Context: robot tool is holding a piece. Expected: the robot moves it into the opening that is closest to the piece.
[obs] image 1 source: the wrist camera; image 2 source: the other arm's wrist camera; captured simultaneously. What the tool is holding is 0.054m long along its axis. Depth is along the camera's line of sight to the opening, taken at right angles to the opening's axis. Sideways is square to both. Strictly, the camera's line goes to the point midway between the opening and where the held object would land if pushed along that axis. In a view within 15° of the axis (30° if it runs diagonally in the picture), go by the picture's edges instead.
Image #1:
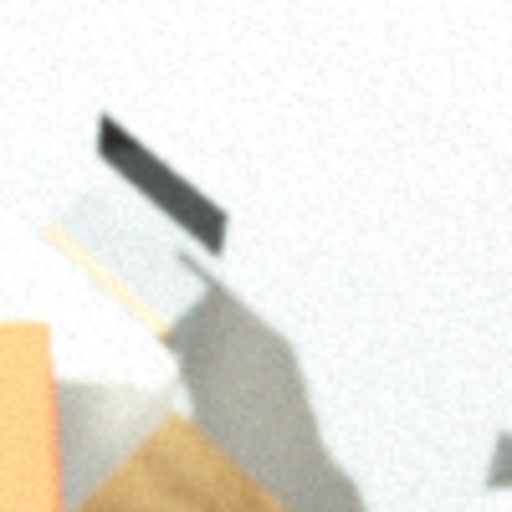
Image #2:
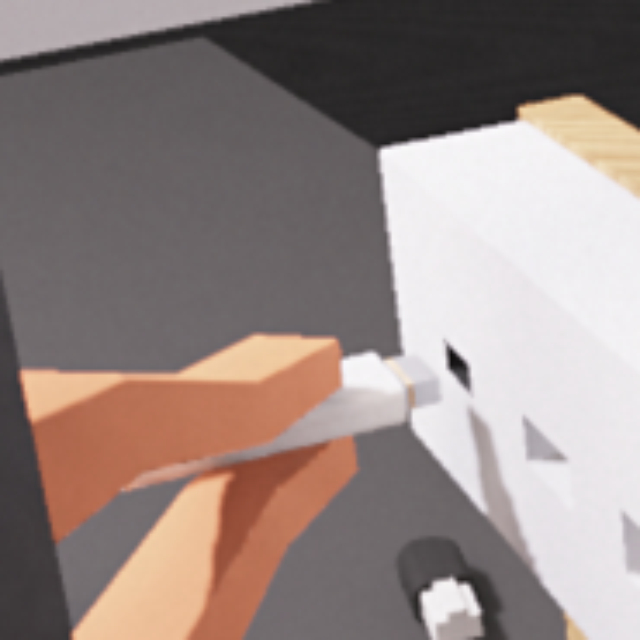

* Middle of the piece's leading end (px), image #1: [147, 253]
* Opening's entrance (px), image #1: [159, 183]
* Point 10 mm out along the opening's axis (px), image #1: [58, 274]
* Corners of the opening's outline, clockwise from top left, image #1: [99, 105], [230, 214], [221, 263], [93, 154]
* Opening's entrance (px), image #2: [458, 367]
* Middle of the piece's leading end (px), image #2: [430, 377]
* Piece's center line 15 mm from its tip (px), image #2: [327, 401]
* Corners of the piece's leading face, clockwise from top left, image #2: [418, 354], [439, 376], [442, 401], [420, 378]
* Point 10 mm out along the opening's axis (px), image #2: [391, 383]
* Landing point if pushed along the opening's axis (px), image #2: [465, 369]
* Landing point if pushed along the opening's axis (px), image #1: [199, 206]
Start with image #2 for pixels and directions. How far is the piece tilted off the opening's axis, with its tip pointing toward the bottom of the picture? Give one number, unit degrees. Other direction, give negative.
0
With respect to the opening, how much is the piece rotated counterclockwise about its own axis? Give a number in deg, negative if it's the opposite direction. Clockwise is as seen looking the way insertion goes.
1
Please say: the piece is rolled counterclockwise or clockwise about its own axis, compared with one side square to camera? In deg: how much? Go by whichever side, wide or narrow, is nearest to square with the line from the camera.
Clockwise, 24°
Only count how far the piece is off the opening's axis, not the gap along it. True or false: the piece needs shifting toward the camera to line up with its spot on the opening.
False
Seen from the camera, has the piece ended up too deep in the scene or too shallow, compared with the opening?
Too shallow
